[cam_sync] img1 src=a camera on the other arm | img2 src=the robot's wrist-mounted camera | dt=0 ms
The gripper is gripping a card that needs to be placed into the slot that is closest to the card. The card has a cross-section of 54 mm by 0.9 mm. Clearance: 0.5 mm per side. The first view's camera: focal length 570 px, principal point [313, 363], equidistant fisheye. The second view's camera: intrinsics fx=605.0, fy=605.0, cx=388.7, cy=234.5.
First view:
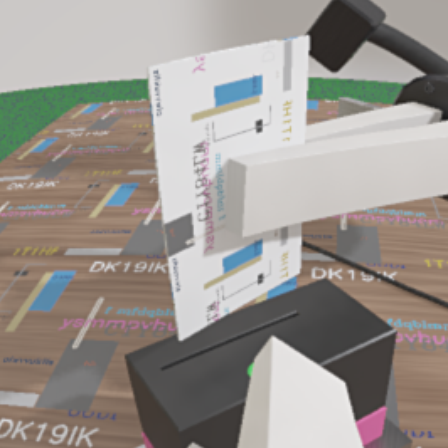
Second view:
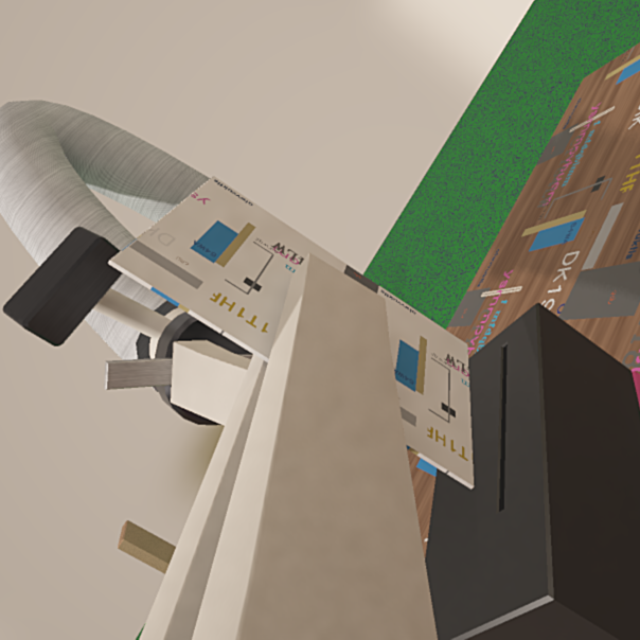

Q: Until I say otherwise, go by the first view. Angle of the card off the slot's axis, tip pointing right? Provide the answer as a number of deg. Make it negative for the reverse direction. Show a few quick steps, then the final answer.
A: Tip at [243, 304]
50 mm back along its center line: [238, 168]
If it were straight, that would be at [237, 165]
The difference has a component of 0.2 px right
At about 3.45 px/mm, that's 0.2 / 3.45 = 0.1 mm
Its back end leans asin(0.1 / 50) = 0° that way
Answer: 0
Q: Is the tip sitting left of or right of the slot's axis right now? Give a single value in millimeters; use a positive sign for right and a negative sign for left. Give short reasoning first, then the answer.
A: Tip at [243, 304], slot at [233, 338]
Gap along the axis ≈ 11.7 mm
Pushed straight in, it lands at [244, 331]
Its miss has a component of 11.9 px right
Scale that way ≈ 2.87 px/mm
Offset = 11.9 / 2.87 = 4.1 mm
Answer: 4.1
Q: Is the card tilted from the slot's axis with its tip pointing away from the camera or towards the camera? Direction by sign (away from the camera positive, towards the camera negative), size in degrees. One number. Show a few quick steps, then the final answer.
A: If it were straight, the card would be seen about 55° from end-on
It's seen about 52° from end-on
Its back end leans 55 - 52 = 3° towards the camera, so its tip points away from the camera
Answer: 3
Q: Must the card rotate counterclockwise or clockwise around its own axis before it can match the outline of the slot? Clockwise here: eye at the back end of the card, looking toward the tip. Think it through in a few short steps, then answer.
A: Across its tip, its midline runs from [182, 339] to [296, 274]
Matched to the slot, that would run from [175, 331] to [304, 279]
So it's rolled about 10° counterclockwise
Answer: Clockwise
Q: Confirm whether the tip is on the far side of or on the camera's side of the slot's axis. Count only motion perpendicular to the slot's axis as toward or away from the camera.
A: Far side
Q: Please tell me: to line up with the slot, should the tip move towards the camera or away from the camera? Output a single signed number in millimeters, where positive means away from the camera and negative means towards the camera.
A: -3.7
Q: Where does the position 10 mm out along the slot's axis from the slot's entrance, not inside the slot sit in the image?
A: [231, 315]
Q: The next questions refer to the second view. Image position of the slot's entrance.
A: [502, 415]
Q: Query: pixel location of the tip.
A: [469, 405]
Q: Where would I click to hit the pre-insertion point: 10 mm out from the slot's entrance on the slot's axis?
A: [473, 395]
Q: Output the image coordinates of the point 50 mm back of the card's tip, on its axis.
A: [301, 296]
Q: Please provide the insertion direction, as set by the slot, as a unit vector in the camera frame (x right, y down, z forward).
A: [0.80, 0.57, 0.19]
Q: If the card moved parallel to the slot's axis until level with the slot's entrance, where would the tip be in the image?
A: [505, 429]
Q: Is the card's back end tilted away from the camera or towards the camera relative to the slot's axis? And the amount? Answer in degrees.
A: Away, 3°
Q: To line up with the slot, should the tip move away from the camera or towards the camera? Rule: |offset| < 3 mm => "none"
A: Away
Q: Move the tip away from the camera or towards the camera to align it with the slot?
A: Away
